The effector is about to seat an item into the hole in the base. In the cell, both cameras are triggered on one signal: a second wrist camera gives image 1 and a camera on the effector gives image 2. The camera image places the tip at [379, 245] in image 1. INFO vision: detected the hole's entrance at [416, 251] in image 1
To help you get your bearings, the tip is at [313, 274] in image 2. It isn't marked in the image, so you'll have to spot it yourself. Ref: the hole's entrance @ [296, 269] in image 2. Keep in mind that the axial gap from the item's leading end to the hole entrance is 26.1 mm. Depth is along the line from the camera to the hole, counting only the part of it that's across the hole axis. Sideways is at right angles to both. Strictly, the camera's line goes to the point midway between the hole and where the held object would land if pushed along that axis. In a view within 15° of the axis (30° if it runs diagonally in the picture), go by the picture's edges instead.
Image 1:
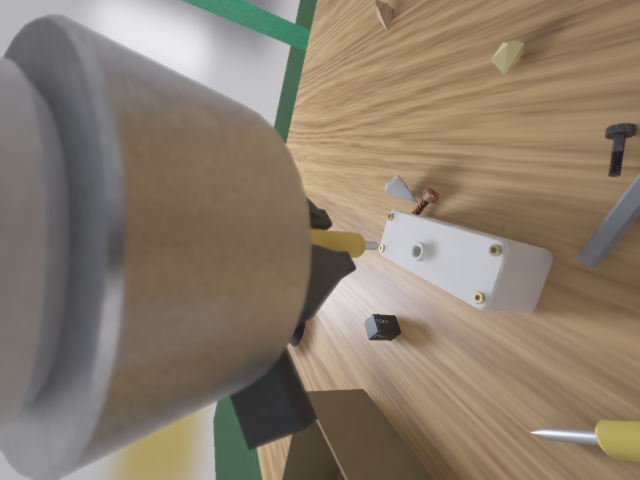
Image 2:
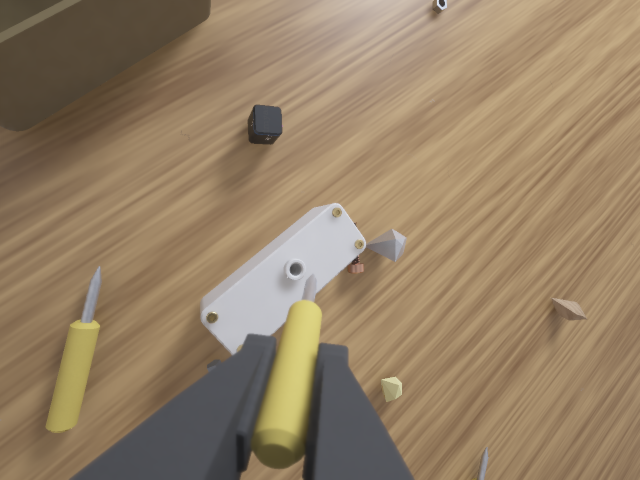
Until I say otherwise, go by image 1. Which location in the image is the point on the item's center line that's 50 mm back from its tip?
[334, 245]

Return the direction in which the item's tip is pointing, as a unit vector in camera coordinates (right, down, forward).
[0.56, 0.02, 0.83]

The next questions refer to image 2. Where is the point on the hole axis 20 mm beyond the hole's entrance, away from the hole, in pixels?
[308, 274]

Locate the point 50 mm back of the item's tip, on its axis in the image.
[297, 350]

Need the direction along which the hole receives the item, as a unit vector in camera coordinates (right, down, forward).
[-0.37, -0.02, 0.93]

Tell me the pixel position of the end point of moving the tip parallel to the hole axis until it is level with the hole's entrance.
[296, 268]

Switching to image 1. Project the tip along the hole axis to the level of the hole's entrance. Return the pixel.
[415, 251]

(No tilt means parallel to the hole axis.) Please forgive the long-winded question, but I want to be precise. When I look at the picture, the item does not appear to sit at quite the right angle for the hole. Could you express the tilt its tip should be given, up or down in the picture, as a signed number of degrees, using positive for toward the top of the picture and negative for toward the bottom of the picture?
-4°

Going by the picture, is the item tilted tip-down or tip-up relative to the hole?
tip-up

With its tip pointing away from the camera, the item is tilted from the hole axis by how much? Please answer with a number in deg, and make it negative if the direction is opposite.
33

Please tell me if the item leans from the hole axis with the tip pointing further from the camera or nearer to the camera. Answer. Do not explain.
further

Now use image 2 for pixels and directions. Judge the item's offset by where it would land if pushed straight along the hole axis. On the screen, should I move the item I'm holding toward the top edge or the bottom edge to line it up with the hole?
bottom

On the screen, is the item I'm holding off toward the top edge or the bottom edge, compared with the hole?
top
